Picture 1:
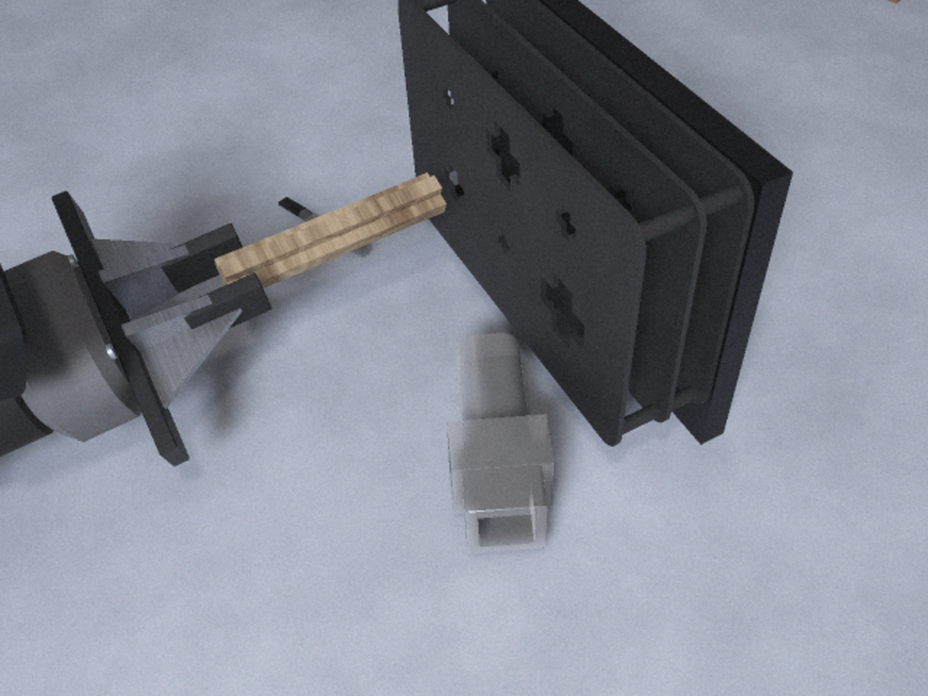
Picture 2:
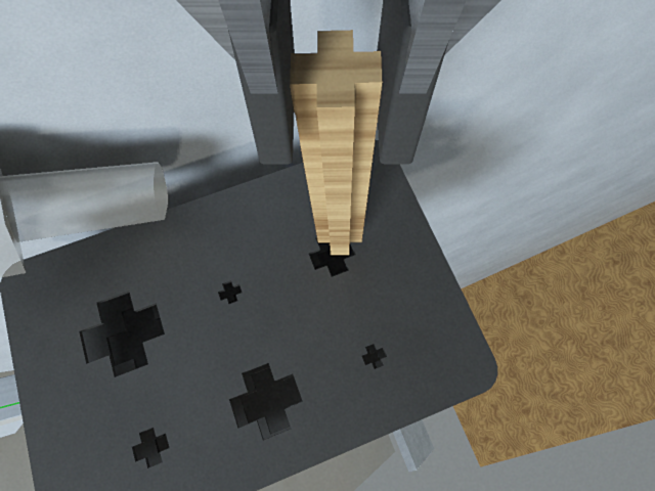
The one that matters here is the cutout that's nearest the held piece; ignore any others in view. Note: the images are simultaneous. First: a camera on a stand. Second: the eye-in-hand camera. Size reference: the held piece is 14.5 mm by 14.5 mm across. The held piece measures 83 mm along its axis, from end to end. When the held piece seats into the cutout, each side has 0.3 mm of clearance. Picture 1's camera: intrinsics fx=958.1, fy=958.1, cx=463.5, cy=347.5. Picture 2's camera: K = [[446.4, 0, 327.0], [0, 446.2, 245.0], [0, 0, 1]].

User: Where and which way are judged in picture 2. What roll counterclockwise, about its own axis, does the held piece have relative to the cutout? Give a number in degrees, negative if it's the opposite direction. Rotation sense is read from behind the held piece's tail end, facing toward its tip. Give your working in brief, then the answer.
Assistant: Across its tip, its midline runs from (318, 234) to (361, 233)
Matched to the cutout, that would run from (319, 241) to (359, 226)
So it's rolled about 21° clockwise
=> -21
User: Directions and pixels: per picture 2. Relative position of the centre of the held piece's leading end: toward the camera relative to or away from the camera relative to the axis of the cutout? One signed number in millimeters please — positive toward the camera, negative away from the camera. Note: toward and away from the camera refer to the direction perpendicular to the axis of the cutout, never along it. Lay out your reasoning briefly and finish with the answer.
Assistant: Picture 2: tip at (339, 233), cutout at (332, 253)
Picture 1: tip at (435, 192), cutout at (454, 184)
Let g be the gap along the axis, d the offset away from picture 2's camera, and s the offset to the right in picture 2
s ≈ 2.1 mm
In picture 2 it looks 6.9 mm out along the axis: 0.29 g + 0.96 d - 0.02 s = 6.9
In picture 1 it looks 7.2 mm out along the axis: 0.94 g + 0.31 d + 0.13 s = 7.2
Solving: g = 5.5 mm, d = 5.6 mm
=> -5.6
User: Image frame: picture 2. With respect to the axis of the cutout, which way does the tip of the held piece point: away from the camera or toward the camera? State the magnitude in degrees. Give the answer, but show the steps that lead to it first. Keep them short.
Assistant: Tip at (339, 233)
50 mm back along its center line: (338, 165)
If it were straight, that would be at (346, 162)
The difference has a component of 3.0 px toward the camera
At about 3.9 px/mm, that's 3.0 / 3.9 = 0.8 mm
Its tail end leans asin(0.8 / 50) = 1° that way, so its tip points away from the camera
=> 1° away
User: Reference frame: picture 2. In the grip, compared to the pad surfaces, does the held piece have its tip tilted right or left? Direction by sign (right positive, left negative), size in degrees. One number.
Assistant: 2
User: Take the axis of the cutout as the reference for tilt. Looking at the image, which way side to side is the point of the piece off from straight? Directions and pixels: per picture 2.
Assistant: Right
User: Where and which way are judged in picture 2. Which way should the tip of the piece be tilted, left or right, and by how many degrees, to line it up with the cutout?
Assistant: Left, 2 degrees
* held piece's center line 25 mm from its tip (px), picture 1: (375, 217)
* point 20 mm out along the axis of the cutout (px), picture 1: (404, 203)
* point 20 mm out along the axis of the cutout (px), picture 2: (333, 235)
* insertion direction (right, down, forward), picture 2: [-0.01, 0.30, 0.95]
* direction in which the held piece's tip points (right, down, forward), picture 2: [0.03, 0.29, 0.96]
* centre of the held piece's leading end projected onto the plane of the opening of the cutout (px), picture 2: (339, 239)
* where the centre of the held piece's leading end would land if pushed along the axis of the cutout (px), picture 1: (449, 187)
